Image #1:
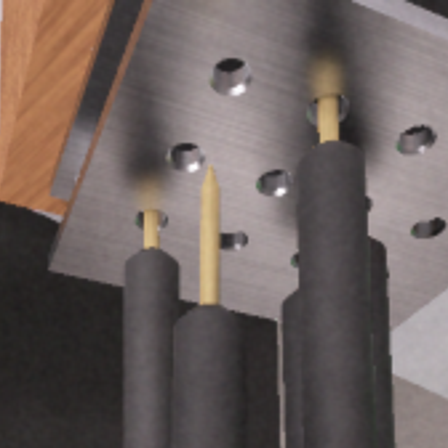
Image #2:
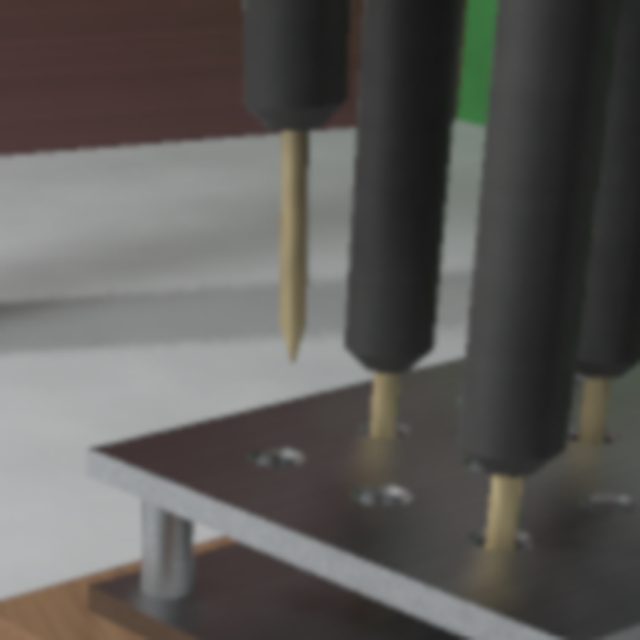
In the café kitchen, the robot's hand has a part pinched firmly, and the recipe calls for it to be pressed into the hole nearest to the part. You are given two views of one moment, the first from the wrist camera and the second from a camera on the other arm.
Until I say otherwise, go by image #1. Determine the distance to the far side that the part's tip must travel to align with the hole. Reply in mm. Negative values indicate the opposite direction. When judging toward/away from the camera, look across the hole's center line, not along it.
-2.2
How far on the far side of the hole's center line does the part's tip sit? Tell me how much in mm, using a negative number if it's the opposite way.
2.2
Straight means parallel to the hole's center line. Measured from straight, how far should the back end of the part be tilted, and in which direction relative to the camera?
2°, away from the camera
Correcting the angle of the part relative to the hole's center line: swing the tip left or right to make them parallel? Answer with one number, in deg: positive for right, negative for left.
-1
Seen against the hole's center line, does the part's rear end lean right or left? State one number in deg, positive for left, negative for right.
1
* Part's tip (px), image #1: [210, 165]
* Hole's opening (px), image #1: [230, 77]
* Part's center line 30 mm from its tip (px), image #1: [209, 399]
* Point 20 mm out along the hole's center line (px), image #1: [233, 233]
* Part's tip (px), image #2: [292, 363]
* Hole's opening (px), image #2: [276, 457]
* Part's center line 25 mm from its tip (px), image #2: [296, 54]
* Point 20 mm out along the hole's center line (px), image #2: [285, 231]
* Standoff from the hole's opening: 9.5 mm
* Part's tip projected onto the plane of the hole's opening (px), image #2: [288, 468]
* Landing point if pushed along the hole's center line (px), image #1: [209, 94]
